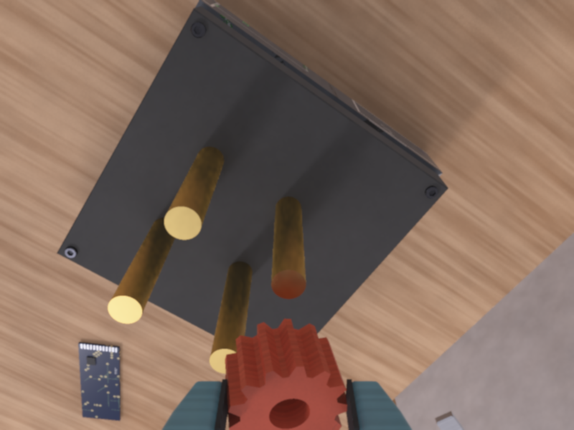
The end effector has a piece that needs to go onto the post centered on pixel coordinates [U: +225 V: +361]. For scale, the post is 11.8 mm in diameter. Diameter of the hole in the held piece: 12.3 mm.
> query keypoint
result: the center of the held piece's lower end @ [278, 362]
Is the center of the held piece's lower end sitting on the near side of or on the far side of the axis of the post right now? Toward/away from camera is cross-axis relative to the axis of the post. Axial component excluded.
near side
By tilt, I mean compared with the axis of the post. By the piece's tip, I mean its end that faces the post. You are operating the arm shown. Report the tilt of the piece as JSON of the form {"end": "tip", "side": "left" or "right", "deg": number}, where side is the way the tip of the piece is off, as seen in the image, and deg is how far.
{"end": "tip", "side": "left", "deg": 9}
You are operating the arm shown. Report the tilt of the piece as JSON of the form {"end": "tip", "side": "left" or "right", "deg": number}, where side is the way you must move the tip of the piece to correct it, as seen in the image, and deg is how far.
{"end": "tip", "side": "right", "deg": 9}
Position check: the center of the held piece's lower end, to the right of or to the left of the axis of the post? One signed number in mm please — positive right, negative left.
18.7
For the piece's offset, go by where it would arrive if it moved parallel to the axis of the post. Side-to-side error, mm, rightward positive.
18.7 mm
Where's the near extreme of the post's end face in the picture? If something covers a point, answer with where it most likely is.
[226, 349]
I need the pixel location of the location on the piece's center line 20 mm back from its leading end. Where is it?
[288, 410]
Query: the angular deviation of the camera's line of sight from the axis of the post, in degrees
43°
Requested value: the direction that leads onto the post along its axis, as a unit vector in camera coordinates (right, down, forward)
[0.00, -0.43, 0.90]
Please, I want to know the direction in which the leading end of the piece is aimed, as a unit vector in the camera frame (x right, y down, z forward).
[-0.16, -0.43, 0.89]
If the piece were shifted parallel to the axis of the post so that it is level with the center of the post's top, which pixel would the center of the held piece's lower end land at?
[279, 337]
